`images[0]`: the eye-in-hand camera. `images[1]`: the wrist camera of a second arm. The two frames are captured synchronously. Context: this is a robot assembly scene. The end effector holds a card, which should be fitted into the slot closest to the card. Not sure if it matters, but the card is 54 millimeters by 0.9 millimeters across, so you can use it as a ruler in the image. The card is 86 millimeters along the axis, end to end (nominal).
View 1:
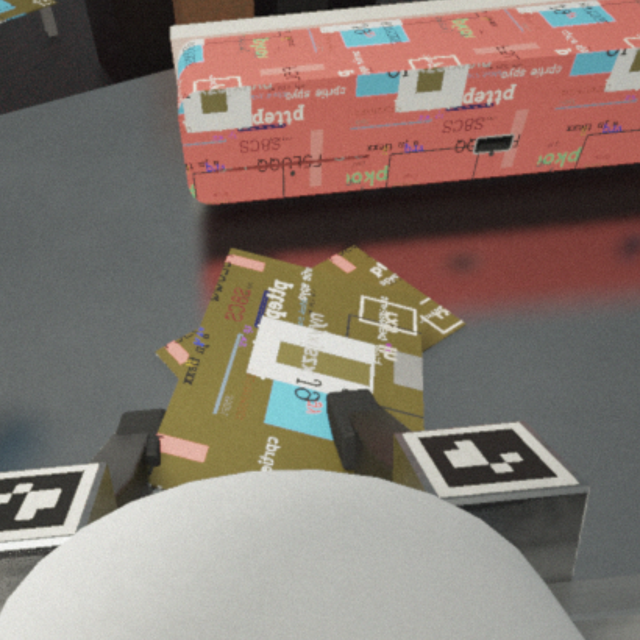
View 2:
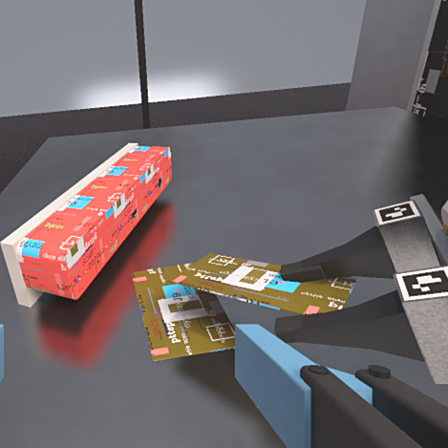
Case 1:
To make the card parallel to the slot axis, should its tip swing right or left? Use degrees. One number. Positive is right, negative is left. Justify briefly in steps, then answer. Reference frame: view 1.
Tip at (325,273)
50 mm back along its center line: (305,390)
If it were straight, that would be at (358,413)
The difference has a component of 46.1 px left
At about 4.49 px/mm, that's 46.1 / 4.49 = 10.3 mm
Its tail end leans asin(10.3 / 50) = 12° that way, so its tip points right
So: -12
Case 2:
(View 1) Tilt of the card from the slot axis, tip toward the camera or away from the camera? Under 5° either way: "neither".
Away
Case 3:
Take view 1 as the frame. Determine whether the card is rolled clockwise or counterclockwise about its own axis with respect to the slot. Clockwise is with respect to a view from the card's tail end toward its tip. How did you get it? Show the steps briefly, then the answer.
Across its tip, its midline runs from (235,250) to (414,296)
Matched to the slot, that would run from (234,269) to (420,277)
So it's rolled about 13° clockwise
So: Clockwise
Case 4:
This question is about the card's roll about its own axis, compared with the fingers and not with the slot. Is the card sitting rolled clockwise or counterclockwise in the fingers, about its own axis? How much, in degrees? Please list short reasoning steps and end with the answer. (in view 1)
Across its tip, its midline runs from (235,250) to (414,296)
Square in the fingers, that would run from (234,271) to (420,276)
So it's rolled about 15° clockwise
So: 15° clockwise
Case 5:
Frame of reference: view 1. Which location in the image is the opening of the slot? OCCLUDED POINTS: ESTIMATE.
(292,163)
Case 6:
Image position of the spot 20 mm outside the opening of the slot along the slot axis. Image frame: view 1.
(299,195)
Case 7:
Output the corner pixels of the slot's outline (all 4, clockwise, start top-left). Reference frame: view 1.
(218,169), (366,154), (366,158), (218,172)
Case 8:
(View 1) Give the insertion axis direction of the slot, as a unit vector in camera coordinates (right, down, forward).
[-0.08, -0.80, 0.60]
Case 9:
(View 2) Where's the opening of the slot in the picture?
(97,257)
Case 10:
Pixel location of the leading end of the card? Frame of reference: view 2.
(190,266)
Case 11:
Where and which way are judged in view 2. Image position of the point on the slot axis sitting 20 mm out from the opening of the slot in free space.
(121,262)
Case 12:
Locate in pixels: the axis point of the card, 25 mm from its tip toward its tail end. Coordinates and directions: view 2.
(227,273)
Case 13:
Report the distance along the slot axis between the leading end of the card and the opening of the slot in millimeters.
69.1 mm
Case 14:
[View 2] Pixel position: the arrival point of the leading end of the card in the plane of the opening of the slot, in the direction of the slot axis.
(96,249)
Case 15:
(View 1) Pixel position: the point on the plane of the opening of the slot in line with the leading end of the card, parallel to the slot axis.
(294,145)
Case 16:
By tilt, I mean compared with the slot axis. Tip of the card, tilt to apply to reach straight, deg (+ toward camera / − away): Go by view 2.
16°
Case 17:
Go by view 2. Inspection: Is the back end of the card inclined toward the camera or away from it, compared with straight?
The back end is inclined 16° toward the camera.
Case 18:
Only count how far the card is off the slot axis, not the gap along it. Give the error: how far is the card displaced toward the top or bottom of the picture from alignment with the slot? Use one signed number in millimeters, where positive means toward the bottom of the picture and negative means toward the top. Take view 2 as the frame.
-5.7 mm
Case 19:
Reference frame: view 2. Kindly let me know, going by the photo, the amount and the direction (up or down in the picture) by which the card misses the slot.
Up, 5.7 mm
